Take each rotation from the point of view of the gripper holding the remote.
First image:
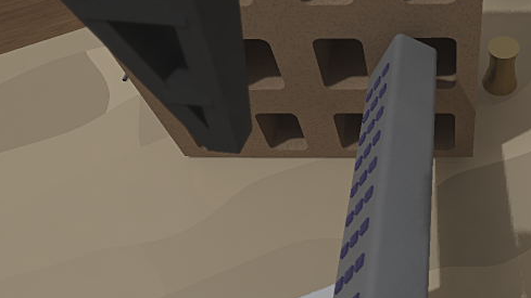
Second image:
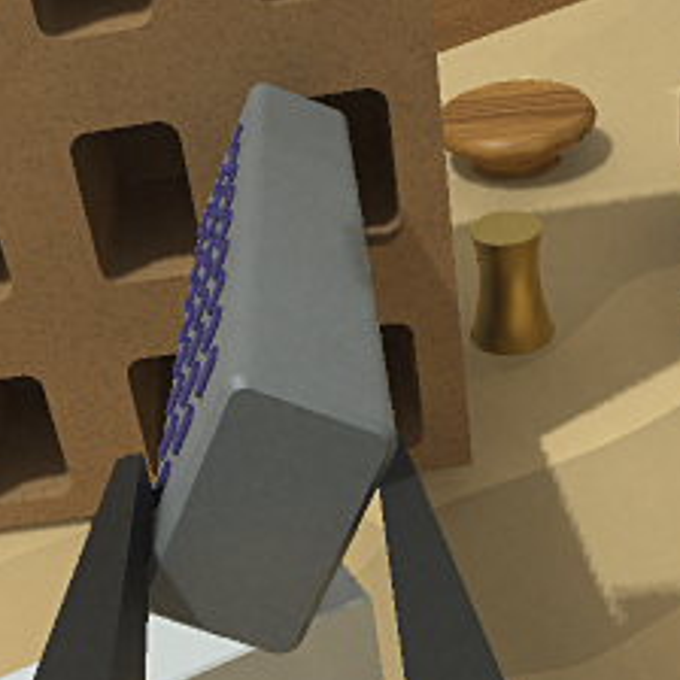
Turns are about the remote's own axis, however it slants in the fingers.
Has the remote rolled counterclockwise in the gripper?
no
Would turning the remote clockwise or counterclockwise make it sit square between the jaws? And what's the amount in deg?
30 degrees counterclockwise
